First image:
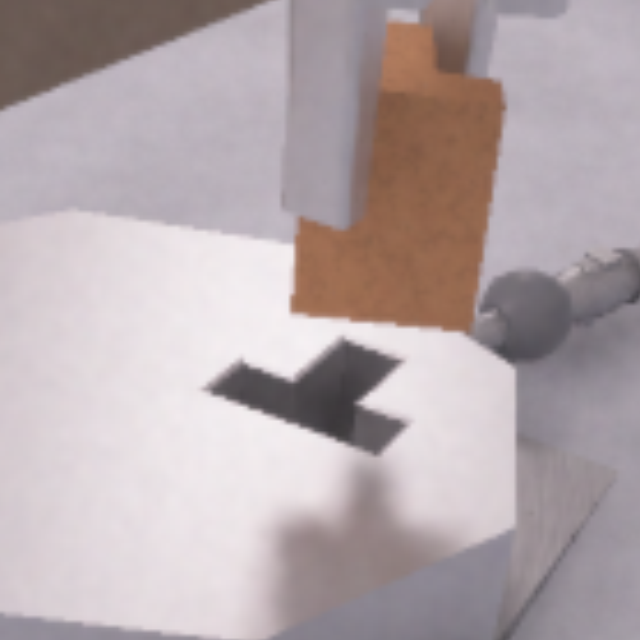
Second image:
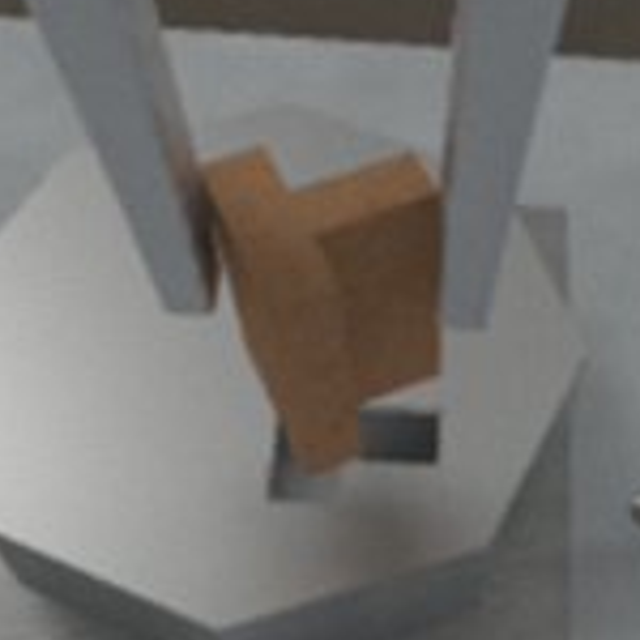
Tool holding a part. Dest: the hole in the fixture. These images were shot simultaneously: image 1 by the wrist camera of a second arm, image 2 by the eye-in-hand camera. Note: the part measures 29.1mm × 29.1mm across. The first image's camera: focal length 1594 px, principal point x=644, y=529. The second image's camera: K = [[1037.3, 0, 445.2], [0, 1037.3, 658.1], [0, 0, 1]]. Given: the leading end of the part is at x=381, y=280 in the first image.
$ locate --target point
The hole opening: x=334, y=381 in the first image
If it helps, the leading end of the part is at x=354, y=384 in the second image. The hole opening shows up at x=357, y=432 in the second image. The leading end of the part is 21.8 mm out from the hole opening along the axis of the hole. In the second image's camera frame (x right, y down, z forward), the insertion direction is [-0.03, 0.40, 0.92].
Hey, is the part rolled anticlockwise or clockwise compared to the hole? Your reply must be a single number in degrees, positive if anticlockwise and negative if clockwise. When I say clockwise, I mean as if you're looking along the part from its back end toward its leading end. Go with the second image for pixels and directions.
26.8
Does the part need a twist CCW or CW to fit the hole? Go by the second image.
It needs a 26.8° twist CW.
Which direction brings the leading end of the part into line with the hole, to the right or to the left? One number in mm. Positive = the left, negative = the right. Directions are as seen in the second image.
0
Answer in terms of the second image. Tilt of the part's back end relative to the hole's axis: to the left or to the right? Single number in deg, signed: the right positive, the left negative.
-2.1
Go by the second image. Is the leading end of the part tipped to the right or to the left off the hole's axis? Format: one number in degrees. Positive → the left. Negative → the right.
-2.1
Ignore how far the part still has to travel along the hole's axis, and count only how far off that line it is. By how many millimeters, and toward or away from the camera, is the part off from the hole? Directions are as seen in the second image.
6 mm toward the camera.
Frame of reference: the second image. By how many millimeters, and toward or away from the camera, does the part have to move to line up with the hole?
6 mm away from the camera.
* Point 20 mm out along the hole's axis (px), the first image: x=346, y=280
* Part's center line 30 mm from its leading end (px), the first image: x=399, y=113
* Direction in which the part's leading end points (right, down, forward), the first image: [-0.20, 0.79, 0.58]
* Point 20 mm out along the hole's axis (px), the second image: x=352, y=364
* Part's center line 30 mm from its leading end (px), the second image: x=337, y=253
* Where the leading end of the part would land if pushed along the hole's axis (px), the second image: x=359, y=457
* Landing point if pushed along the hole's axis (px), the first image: x=366, y=390
